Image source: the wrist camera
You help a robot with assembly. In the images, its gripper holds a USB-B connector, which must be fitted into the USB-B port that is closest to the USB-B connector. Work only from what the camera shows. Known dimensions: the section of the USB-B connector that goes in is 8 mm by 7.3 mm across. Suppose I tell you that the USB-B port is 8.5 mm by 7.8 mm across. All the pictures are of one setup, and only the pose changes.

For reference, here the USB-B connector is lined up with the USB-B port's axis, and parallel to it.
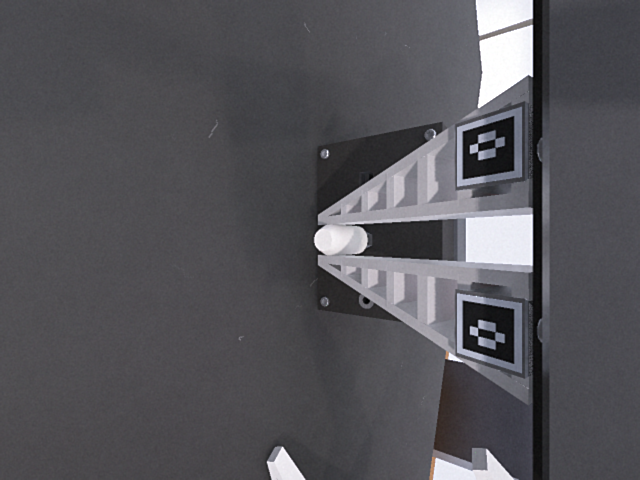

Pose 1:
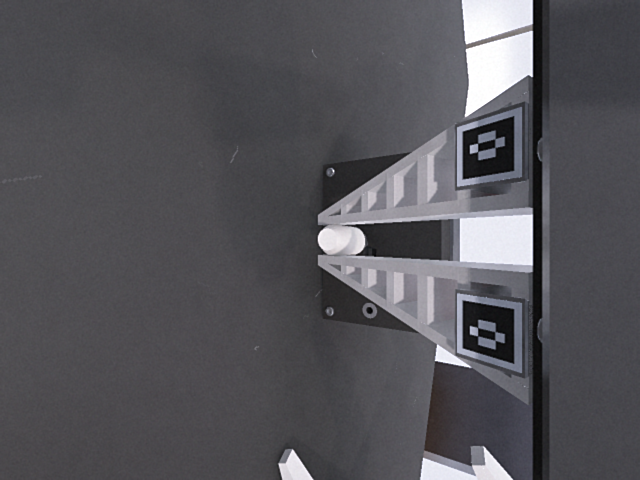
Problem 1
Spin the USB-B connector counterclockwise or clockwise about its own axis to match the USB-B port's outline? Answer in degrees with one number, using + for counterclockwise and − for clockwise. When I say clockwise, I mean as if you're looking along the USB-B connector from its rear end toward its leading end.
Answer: -16
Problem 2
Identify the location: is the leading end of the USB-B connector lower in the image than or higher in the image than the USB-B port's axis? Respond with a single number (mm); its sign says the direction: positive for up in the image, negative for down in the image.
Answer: 7.3
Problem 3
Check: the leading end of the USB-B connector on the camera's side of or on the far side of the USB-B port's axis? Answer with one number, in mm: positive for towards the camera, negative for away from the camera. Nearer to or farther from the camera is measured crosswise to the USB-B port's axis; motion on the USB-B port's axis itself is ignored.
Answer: -0.1
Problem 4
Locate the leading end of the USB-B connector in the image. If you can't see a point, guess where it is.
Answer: (360, 241)
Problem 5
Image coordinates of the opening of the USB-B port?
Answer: (369, 254)
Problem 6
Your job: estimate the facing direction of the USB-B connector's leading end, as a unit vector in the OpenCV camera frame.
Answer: [0.45, 0.02, 0.89]

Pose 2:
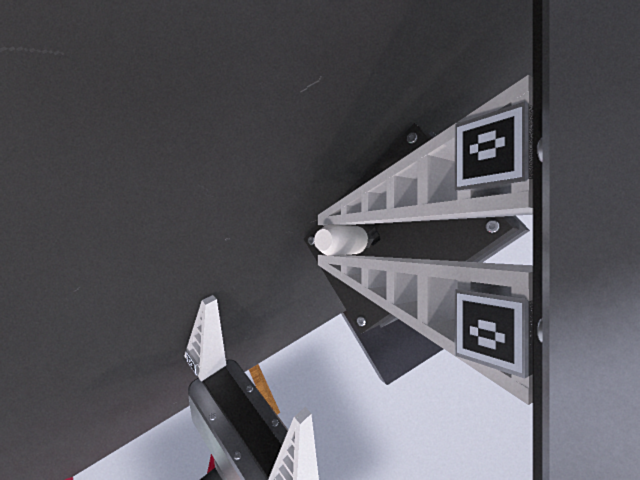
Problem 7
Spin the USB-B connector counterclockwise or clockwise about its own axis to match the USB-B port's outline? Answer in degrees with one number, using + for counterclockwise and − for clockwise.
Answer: -22
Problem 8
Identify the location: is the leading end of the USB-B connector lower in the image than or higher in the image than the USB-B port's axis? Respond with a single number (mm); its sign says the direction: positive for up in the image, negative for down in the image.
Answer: -1.4
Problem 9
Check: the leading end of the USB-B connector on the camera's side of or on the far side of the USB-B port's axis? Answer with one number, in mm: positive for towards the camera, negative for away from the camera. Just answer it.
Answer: 1.2
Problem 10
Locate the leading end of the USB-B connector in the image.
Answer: (366, 240)
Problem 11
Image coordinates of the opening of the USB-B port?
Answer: (373, 237)
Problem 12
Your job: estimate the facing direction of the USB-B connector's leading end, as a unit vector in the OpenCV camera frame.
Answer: [0.55, 0.00, 0.83]

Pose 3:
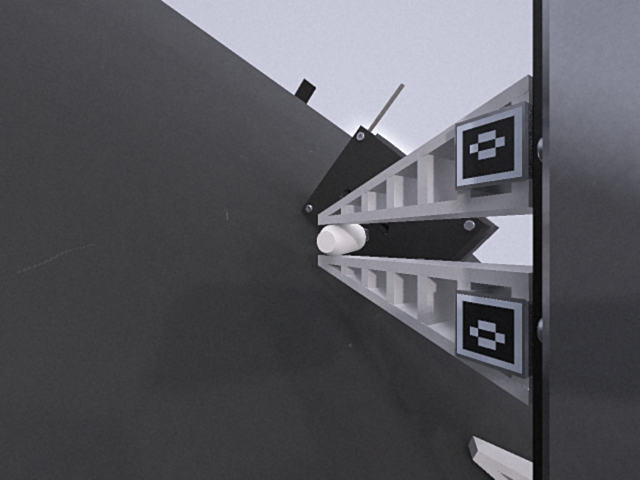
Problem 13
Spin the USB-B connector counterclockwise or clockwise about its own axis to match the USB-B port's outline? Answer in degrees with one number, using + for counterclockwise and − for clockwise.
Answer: 44
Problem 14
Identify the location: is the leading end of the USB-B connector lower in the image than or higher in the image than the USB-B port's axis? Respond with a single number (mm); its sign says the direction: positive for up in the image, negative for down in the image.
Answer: -4.6
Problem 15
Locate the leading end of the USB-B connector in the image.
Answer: (362, 235)
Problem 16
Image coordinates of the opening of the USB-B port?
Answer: (381, 228)
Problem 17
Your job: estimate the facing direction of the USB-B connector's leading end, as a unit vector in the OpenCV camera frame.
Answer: [0.48, -0.08, 0.87]

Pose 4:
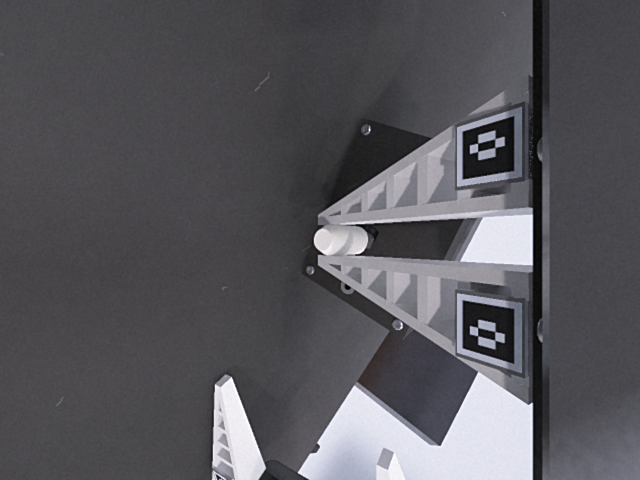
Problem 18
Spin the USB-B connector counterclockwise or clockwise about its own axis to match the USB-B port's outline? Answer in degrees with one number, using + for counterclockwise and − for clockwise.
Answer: 2
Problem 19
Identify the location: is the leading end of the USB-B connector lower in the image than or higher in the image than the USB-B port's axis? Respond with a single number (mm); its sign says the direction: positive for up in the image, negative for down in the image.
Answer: -3.3
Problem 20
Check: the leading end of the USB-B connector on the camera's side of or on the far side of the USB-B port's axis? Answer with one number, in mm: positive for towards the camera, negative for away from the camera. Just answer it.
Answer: -1.3
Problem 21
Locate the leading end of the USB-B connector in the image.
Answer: (366, 240)
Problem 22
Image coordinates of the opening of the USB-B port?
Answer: (370, 234)
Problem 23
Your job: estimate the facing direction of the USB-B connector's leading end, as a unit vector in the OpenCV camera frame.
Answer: [0.56, 0.01, 0.83]
